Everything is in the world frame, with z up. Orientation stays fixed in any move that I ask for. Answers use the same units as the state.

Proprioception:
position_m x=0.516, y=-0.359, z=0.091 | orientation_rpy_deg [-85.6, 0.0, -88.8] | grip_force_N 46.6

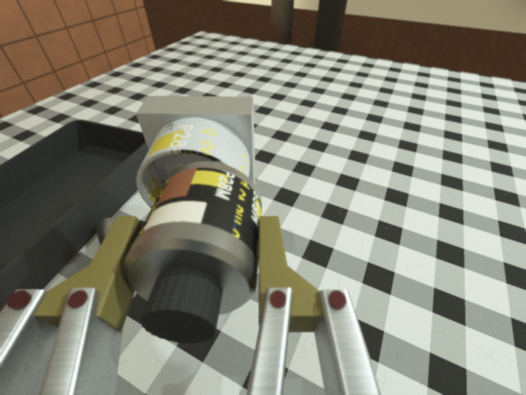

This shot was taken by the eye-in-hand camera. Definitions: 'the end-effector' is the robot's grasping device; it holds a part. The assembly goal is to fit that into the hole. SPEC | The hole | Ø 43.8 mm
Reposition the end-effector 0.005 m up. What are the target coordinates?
x=0.516, y=-0.359, z=0.096
